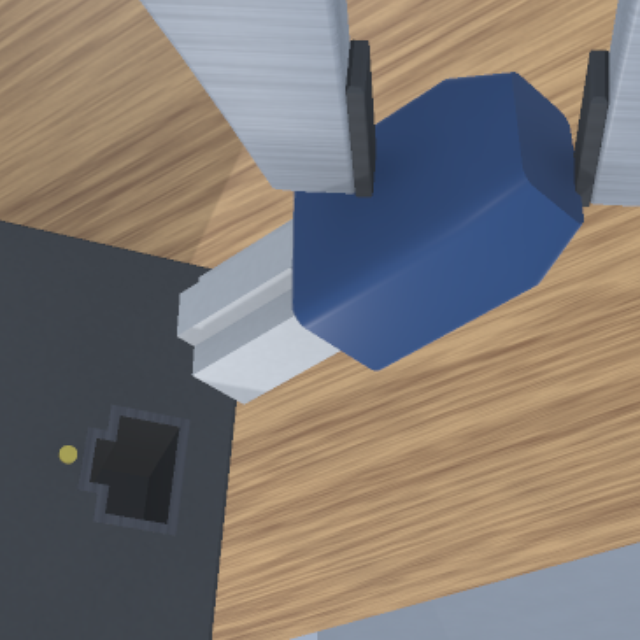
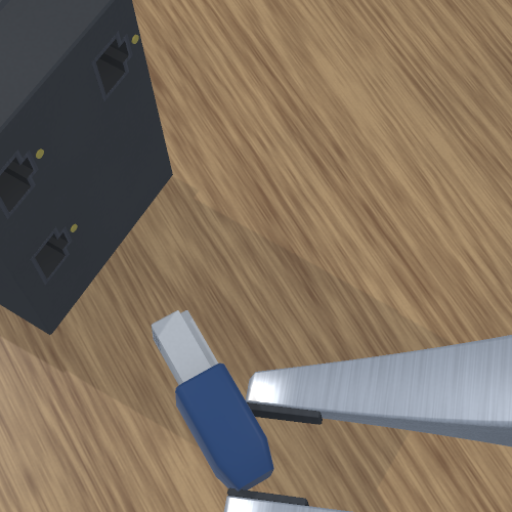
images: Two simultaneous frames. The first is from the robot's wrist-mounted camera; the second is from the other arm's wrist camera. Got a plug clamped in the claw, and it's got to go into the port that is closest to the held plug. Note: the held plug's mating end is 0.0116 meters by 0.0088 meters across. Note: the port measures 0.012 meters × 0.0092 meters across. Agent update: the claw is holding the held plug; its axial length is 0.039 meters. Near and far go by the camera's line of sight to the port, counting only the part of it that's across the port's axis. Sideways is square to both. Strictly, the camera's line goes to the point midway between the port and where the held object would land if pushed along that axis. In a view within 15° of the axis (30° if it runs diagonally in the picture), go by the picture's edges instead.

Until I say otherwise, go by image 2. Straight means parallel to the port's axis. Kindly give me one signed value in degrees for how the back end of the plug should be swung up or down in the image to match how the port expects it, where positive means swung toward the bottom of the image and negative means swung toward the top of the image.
-28°
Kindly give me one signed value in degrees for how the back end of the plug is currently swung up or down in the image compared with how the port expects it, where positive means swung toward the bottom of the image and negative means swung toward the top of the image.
+28°
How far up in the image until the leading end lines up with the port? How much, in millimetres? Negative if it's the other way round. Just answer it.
0
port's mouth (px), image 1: (143, 469)
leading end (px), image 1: (219, 341)
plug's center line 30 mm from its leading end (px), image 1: (461, 197)
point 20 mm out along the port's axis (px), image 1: (188, 392)
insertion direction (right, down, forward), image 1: [-0.38, 0.51, 0.77]
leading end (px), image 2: (165, 324)
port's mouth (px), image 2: (50, 256)
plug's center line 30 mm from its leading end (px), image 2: (233, 444)
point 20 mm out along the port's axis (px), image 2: (122, 299)
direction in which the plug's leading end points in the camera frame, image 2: [-0.51, -0.82, 0.26]
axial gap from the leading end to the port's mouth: 31 mm
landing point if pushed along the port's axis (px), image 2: (50, 256)
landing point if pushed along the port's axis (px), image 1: (143, 469)
